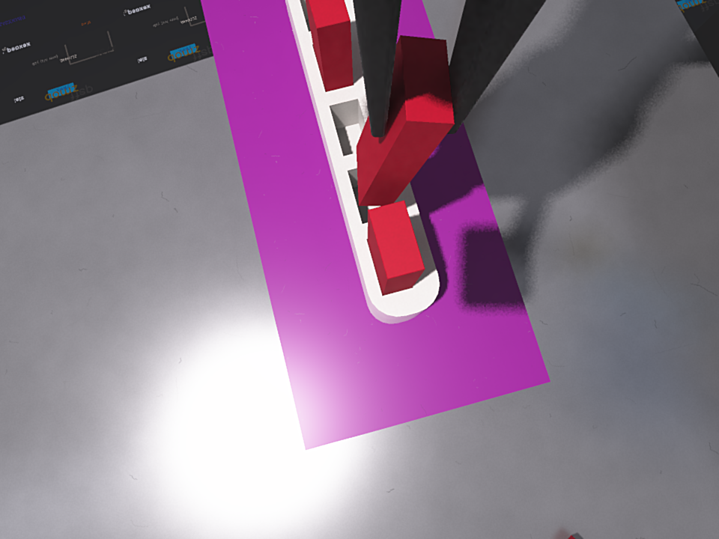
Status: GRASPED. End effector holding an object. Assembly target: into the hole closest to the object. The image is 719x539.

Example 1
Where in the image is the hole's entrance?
(369, 193)
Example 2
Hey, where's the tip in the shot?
(373, 176)
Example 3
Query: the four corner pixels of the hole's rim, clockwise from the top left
(347, 170), (376, 162), (392, 216), (362, 224)
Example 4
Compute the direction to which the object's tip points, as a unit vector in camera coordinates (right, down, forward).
[-0.20, 0.21, 0.96]
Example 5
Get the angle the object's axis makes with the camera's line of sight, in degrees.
27°
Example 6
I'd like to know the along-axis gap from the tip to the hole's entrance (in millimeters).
18 mm
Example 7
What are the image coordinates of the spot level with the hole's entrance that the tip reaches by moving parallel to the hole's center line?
(372, 193)
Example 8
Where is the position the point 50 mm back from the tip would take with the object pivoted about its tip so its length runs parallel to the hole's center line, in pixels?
(376, 103)
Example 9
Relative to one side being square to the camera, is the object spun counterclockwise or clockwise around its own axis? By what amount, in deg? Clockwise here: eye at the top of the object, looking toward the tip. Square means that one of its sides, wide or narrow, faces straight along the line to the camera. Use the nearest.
counterclockwise, 30°
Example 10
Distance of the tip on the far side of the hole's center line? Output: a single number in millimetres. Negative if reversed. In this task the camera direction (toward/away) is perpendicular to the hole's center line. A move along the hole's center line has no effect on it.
0
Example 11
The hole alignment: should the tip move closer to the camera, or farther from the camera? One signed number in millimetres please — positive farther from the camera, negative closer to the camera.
0
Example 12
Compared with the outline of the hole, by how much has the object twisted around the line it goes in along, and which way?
Clockwise, 12°.
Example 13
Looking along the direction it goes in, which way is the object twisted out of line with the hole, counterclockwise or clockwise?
It's twisted 12° clockwise out of line.
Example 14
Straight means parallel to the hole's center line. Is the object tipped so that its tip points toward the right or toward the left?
Its tip points toward the left.
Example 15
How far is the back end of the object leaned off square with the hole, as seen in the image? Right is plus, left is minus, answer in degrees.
12°
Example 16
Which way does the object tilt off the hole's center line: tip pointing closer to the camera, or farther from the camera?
closer
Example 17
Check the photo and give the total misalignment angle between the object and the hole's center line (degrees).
12°
